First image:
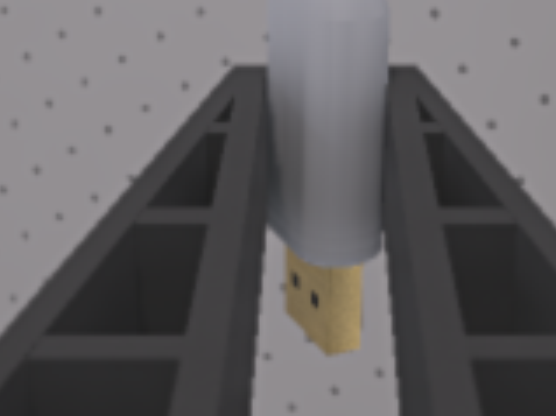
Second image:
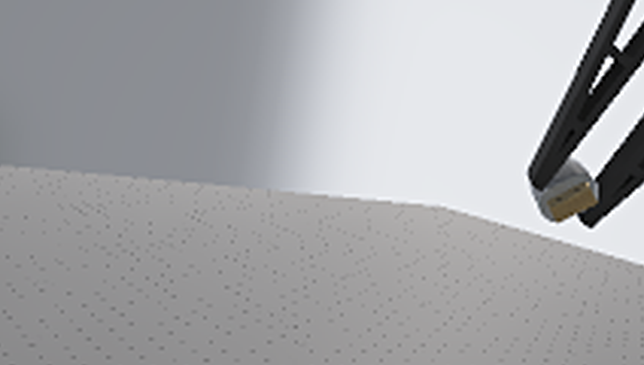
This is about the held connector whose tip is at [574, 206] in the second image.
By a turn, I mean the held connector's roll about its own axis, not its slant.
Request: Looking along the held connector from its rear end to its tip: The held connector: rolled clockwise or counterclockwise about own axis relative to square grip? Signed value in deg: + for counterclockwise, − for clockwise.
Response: 26.0
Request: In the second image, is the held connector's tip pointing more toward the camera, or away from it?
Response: toward
